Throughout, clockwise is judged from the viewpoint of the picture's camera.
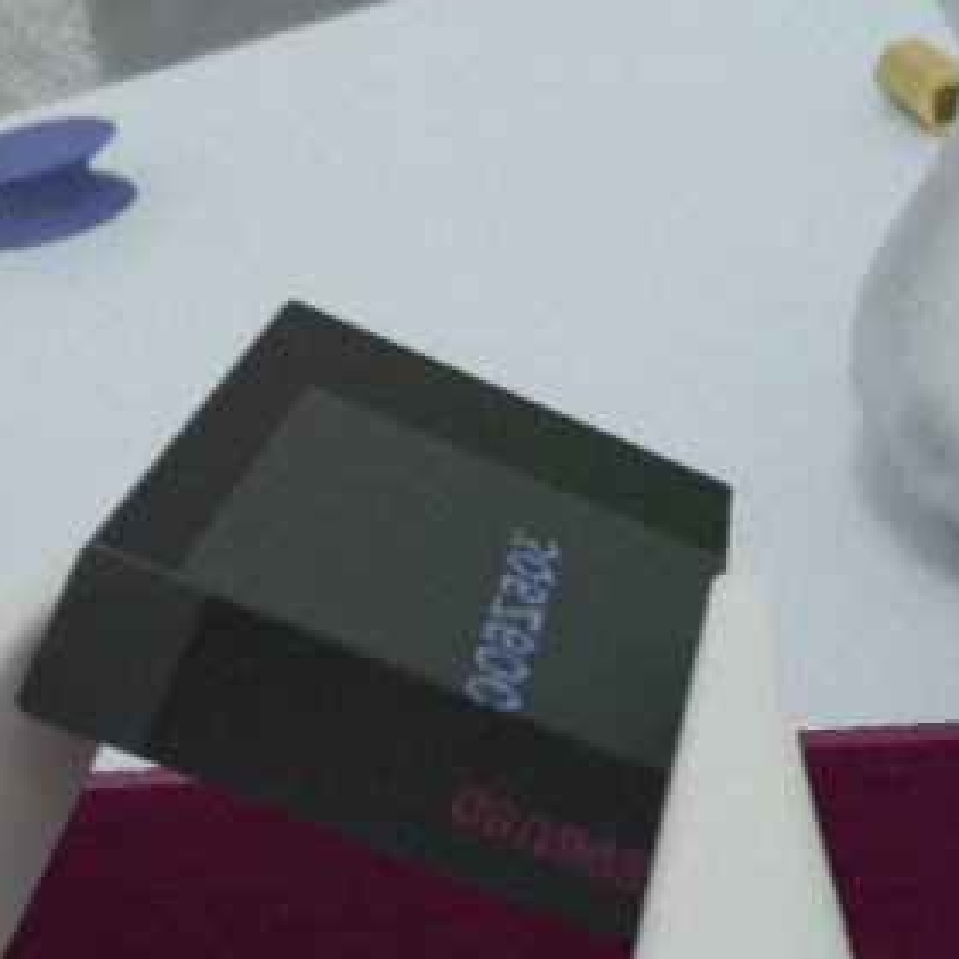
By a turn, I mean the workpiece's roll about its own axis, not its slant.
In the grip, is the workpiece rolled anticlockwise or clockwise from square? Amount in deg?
26 deg clockwise
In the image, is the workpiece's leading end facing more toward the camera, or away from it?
away
